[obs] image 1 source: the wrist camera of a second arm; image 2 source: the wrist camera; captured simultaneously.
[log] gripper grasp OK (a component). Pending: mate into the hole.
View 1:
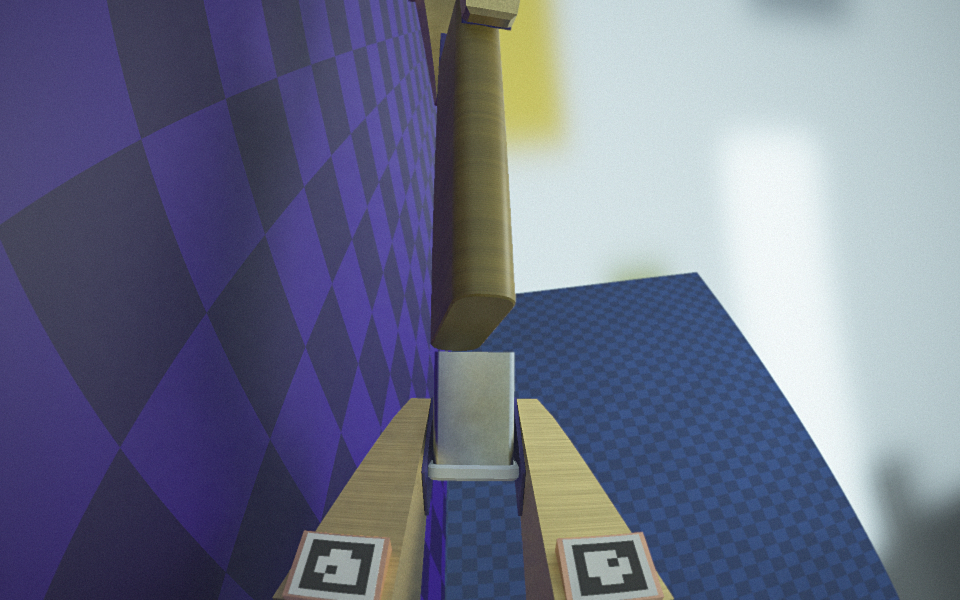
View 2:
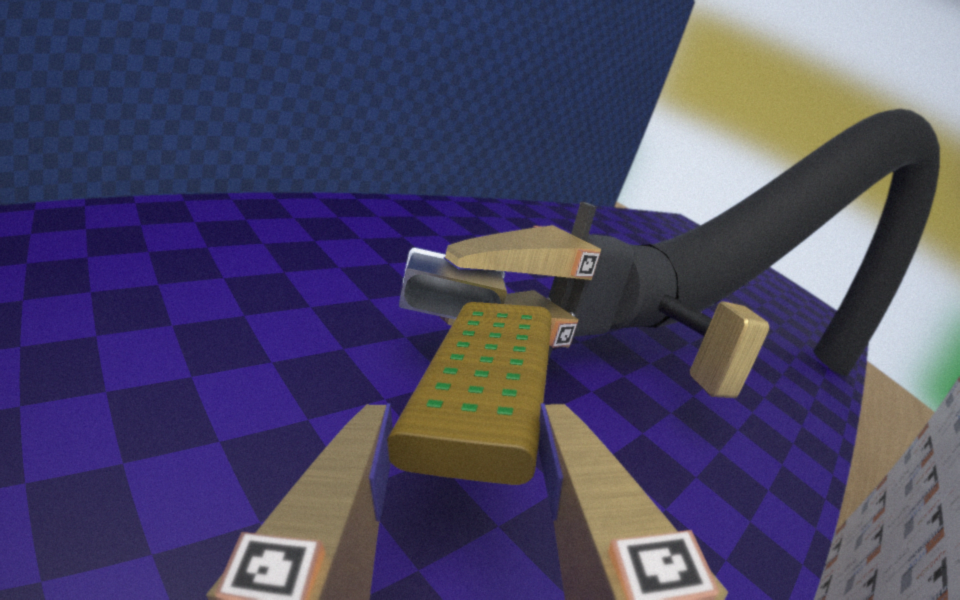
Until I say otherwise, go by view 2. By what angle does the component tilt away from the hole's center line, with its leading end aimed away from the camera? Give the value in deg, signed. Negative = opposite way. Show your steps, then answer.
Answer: Leading end at (505, 318)
50 mm back along its center line: (491, 361)
If it were straight, that would be at (515, 363)
The difference has a component of 4.0 px nearer to the camera
At about 2.07 px/mm, that's 4.0 / 2.07 = 1.9 mm
Its rear end leans asin(1.9 / 50) = 2° that way, so its leading end points further from the camera
Answer: +2
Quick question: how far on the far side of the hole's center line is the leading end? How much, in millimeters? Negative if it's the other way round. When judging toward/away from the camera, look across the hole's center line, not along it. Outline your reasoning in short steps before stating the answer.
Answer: View 2: leading end at (505, 318), hole at (452, 298)
View 1: leading end at (468, 328), hole at (475, 357)
Let g be the gap along the axis, d the offset away from view 2's camera, and s the offset to the right in view 2
s ≈ 26.5 mm
In view 2 it looks 8.9 mm out along the axis: 0.35 g + 0.93 d - 0.13 s = 8.9
In view 1 it looks 8.0 mm out along the axis: 1.0 g + 0.02 d + 0.05 s = 8.0
Solving: g = 6.5 mm, d = 10.8 mm
Answer: +10.8
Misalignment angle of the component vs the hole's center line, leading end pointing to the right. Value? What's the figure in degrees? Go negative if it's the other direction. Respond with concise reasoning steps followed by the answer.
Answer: Leading end at (505, 318)
50 mm back along its center line: (491, 361)
If it were straight, that would be at (515, 363)
The difference has a component of 23.6 px to the left
At about 2.35 px/mm, that's 23.6 / 2.35 = 10.0 mm
Its rear end leans asin(10.0 / 50) = 12° that way, so its leading end points to the right
Answer: +12
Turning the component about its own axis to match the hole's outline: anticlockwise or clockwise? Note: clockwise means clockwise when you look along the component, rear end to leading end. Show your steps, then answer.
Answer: Across its leading end, its midline runs from (462, 315) to (550, 321)
Matched to the hole, that would run from (463, 305) to (548, 331)
So it's rolled about 13° anticlockwise
Answer: Clockwise
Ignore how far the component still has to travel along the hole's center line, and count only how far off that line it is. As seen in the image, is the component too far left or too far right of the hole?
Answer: Too far right
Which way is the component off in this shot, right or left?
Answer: It's off to the right.
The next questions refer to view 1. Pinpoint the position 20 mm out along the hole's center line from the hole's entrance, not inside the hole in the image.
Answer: (475, 297)
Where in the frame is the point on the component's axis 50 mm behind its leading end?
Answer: (466, 175)
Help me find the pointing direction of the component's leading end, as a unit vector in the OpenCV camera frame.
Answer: [0.02, 0.93, -0.37]
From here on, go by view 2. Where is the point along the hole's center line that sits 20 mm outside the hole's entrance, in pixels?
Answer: (452, 313)
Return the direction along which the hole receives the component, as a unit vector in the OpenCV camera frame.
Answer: [-0.04, -0.36, 0.93]
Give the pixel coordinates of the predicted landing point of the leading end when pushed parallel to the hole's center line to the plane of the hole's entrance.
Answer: (504, 313)
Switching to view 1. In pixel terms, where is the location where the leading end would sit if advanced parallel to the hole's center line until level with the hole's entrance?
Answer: (467, 351)
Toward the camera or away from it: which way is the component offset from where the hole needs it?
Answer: Toward
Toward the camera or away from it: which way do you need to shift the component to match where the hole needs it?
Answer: Away
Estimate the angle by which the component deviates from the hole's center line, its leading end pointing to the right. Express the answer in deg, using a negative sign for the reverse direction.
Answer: +2
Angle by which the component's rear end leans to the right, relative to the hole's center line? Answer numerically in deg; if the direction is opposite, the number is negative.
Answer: -2
